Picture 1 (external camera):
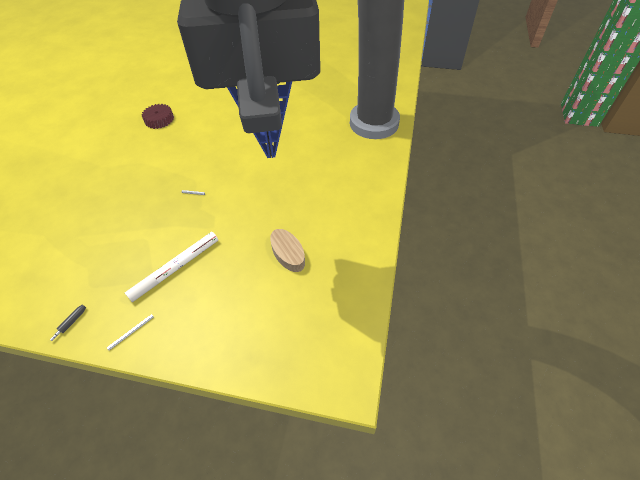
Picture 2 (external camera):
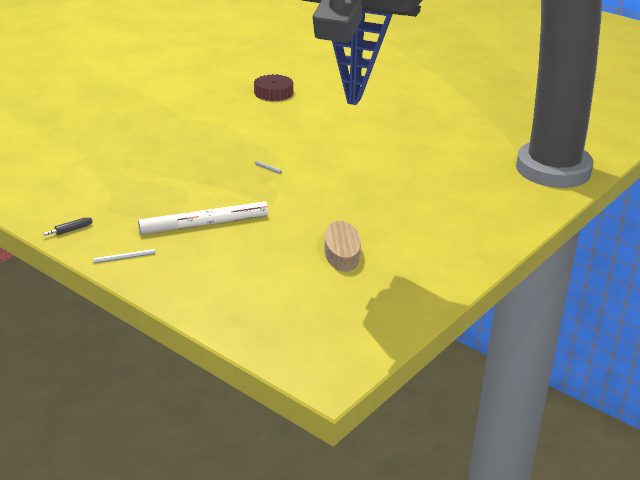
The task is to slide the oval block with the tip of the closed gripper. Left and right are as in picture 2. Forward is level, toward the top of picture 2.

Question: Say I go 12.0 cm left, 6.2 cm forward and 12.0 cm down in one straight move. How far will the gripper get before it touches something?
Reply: All the way
